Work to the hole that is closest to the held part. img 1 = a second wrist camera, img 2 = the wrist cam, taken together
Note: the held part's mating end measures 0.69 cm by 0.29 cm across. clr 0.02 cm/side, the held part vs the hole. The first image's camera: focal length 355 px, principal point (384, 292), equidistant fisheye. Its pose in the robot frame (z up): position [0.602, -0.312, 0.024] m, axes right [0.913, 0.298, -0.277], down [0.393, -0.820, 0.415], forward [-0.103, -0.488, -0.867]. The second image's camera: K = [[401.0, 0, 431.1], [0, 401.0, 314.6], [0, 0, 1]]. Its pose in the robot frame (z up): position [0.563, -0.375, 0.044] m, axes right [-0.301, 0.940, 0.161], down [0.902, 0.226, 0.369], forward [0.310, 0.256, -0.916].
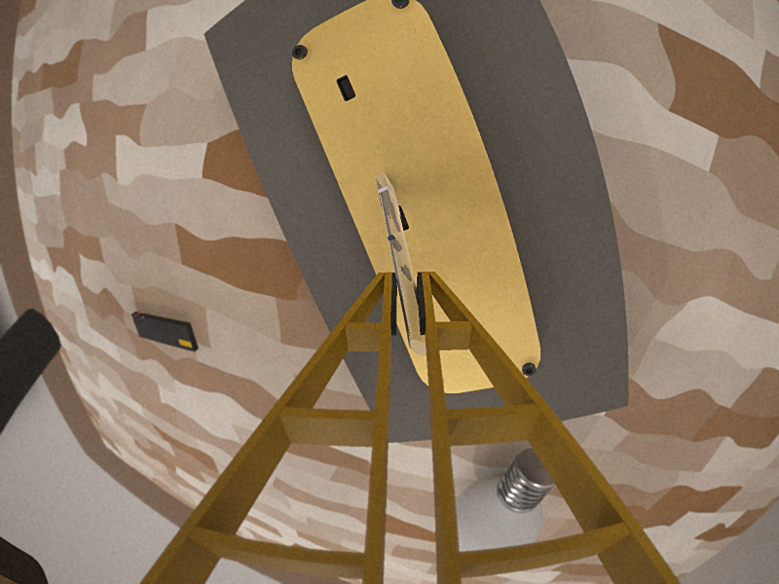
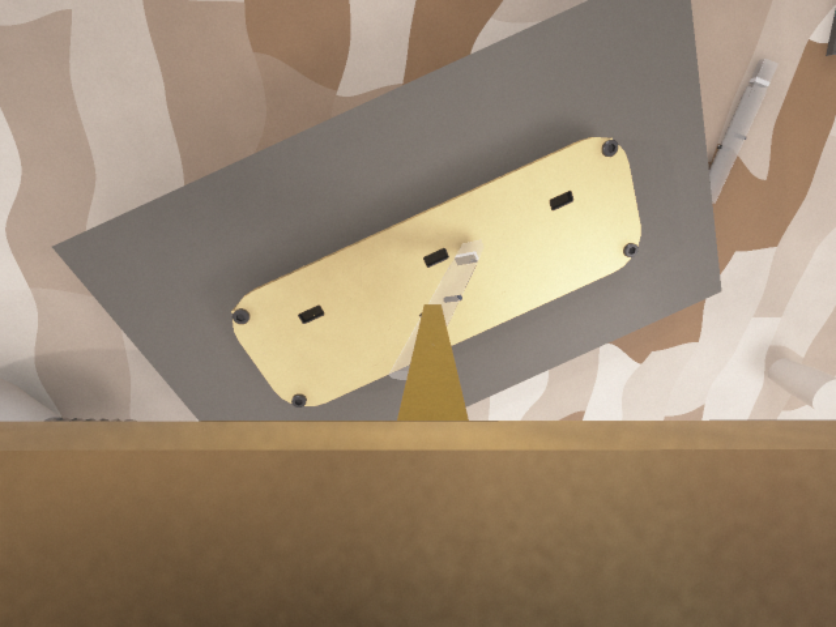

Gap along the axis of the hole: 2.2 mm
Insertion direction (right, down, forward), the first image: [0.28, -0.41, 0.87]
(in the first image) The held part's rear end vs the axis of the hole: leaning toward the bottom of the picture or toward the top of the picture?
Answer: Down
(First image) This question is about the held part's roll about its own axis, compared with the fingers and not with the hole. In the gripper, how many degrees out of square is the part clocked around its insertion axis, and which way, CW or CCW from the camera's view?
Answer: 23° CCW
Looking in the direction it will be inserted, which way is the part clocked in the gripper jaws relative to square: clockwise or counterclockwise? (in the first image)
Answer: Counterclockwise
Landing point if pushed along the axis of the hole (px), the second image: (471, 243)
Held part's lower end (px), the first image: (384, 181)
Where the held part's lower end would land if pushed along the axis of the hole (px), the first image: (386, 181)
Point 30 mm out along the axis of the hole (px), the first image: (368, 247)
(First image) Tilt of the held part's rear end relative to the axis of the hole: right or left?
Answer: Right
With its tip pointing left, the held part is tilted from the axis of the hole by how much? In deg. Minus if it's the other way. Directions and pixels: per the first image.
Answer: +21
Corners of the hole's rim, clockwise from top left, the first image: (390, 209), (399, 206), (408, 228), (398, 231)
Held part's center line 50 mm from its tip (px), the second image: (413, 360)
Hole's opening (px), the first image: (399, 218)
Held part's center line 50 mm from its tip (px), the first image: (416, 329)
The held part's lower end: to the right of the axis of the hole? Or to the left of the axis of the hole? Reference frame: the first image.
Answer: Left
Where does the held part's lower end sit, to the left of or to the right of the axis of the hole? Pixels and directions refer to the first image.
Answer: Left
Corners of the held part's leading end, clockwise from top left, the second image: (462, 243), (481, 239), (485, 247), (465, 251)
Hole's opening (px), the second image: (436, 257)
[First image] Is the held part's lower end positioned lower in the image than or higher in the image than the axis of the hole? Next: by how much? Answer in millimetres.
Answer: Higher, 11.7 mm
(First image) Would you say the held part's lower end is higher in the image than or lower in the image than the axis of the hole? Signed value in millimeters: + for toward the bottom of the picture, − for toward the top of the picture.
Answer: -11.7
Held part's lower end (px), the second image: (473, 245)
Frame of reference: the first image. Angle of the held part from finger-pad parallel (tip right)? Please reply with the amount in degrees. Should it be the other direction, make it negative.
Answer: -9
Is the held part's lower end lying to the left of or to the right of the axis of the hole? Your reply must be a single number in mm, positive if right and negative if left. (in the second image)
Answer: +11.7
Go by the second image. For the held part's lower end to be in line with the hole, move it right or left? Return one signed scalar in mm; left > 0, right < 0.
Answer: +11.7
